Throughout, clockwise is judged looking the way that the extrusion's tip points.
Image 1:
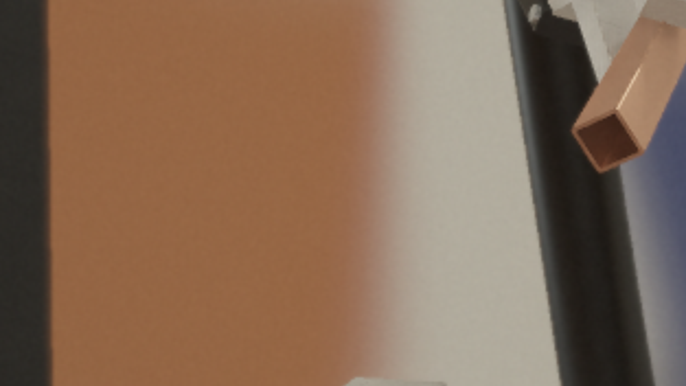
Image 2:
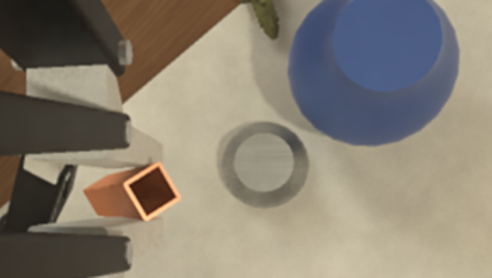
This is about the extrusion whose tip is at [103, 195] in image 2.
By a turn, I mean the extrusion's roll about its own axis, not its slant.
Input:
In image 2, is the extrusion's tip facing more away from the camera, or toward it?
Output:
Away
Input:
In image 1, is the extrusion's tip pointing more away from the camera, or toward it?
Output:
Toward
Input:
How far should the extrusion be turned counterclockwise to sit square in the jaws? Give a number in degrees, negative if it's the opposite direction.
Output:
-31.1
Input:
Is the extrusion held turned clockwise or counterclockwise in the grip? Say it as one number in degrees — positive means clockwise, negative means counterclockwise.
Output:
-31.1
